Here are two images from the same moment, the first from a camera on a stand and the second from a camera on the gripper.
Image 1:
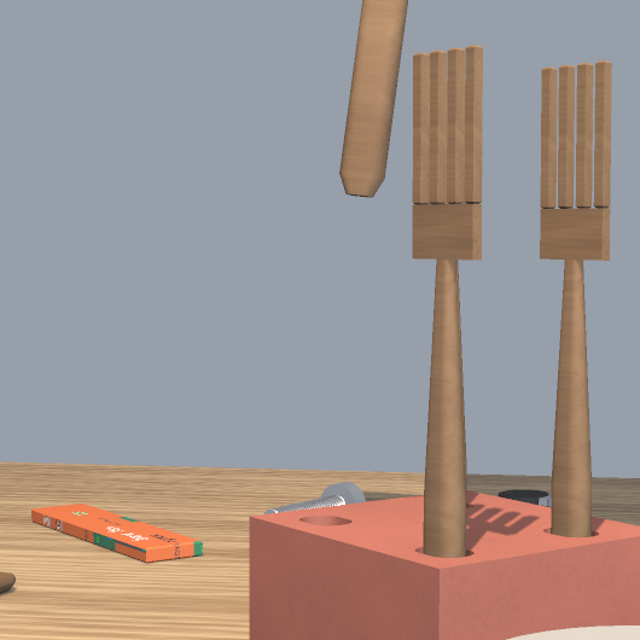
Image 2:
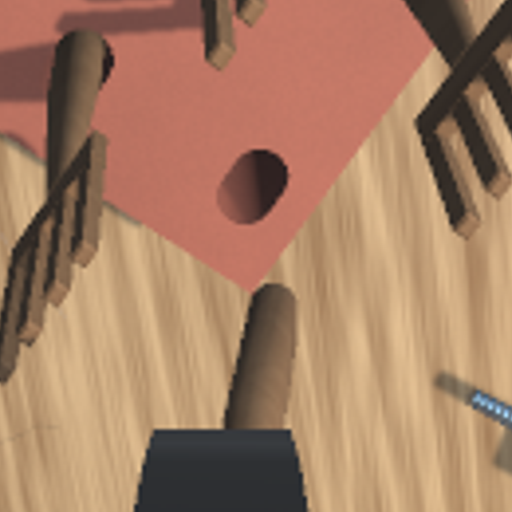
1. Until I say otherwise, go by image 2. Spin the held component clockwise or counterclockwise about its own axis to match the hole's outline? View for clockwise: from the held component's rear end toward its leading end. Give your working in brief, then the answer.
Across its leading end, its midline runs from (261, 311) to (289, 311)
Matched to the hole, that would run from (263, 303) to (286, 319)
So it's rolled about 36° counterclockwise
Answer: Clockwise

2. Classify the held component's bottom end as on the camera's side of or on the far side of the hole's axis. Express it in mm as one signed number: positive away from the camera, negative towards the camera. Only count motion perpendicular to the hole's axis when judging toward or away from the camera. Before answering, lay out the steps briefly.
Image 2: leading end at (275, 311), hole at (252, 187)
Image 1: leading end at (359, 195), hole at (325, 520)
Let g be the gap along the axis, d the offset away from image 2's camera, and s the offset to the right in image 2
s ≈ 1.1 mm
In image 2 it looks 14.7 mm out along the axis: 0.33 g + 0.95 d - 0.01 s = 14.7
In image 1 it looks 64.7 mm out along the axis: 0.98 g + 0.05 d - 0.17 s = 64.7
Solving: g = 66.6 mm, d = -7.7 mm
Answer: -7.7

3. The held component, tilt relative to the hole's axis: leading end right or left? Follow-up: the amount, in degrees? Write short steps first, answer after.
Leading end at (275, 311)
30 mm back along its center line: (260, 394)
If it were straight, that would be at (288, 420)
The difference has a component of 25.4 px left
At about 9.46 px/mm, that's 25.4 / 9.46 = 2.7 mm
Its rear end leans asin(2.7 / 30) = 5° that way, so its leading end points right
Answer: 5° right

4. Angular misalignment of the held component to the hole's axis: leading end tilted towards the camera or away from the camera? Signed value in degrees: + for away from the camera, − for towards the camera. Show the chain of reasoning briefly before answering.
Leading end at (275, 311)
30 mm back along its center line: (260, 394)
If it were straight, that would be at (288, 420)
The difference has a component of 27.9 px towards the camera
At about 8.6 px/mm, that's 27.9 / 8.6 = 3.2 mm
Its rear end leans asin(3.2 / 30) = 6° that way, so its leading end points away from the camera
Answer: 6

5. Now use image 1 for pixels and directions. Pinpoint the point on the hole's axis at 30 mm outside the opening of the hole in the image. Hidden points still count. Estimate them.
(325, 374)

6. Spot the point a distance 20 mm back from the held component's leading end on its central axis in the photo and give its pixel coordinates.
(372, 97)

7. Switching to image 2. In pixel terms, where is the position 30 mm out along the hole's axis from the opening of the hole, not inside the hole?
(260, 259)

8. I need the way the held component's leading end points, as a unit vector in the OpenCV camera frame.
[0.05, -0.42, 0.91]

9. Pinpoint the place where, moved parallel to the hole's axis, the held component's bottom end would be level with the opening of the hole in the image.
(254, 139)

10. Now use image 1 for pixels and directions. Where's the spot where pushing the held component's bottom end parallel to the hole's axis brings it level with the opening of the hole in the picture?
(358, 522)

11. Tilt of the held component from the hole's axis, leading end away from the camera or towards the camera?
Towards

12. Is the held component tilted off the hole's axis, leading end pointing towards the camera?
Yes
